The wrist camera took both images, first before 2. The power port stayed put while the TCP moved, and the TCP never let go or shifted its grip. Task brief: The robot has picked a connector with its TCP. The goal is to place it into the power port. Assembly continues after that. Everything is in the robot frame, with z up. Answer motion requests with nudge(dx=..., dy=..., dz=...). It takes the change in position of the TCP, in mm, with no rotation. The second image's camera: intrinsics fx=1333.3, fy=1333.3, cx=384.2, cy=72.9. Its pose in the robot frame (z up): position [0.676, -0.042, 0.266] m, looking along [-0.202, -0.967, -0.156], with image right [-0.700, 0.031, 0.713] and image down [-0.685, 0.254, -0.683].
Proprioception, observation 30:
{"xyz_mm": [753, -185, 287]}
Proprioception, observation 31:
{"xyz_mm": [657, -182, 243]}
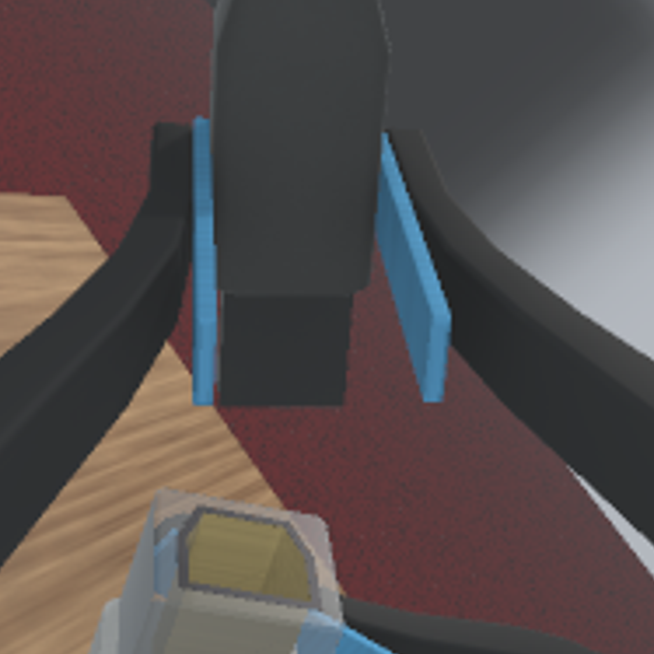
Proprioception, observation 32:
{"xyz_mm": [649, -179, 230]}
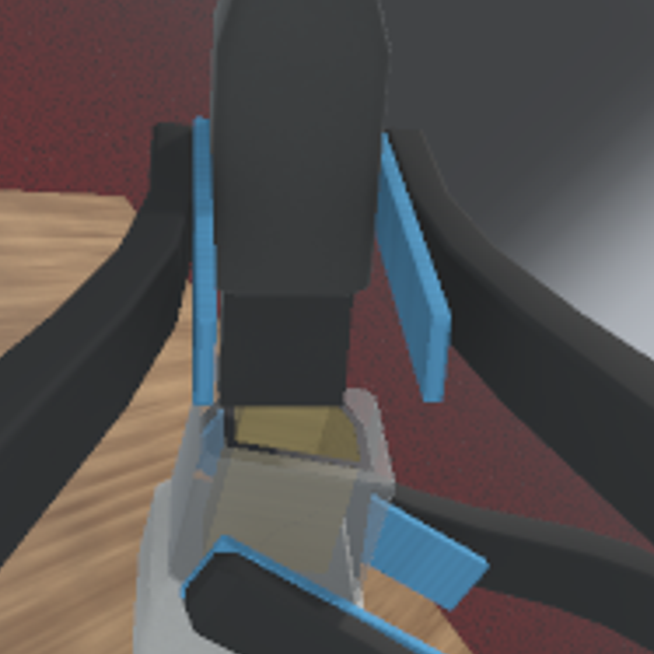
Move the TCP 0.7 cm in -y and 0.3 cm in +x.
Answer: nudge(dx=3, dy=-7, dz=0)
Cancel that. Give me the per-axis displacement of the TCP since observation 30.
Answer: [-104, 6, -57]
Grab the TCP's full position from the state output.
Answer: [649, -179, 230]
